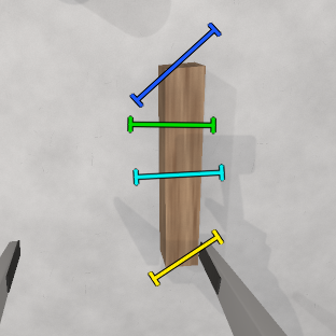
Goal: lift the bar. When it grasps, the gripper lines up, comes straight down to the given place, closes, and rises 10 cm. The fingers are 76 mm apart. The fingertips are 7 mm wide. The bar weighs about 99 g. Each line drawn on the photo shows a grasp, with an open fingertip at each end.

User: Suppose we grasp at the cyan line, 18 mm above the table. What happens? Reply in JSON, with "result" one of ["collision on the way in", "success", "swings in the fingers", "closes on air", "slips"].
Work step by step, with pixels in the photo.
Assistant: Open fingertips: (136, 177) and (221, 172)
Way in: clear.
The fingers overlap it by 12 mm from their tips.
Width at the pads: 30 mm
Once gripped, the pads press on it head-on.
Weight: about 99 g
Center of mass: (179, 171), 2 mm horizontally from the middle of where it's gripped
The pads can hold that.
Answer: {"result": "success"}
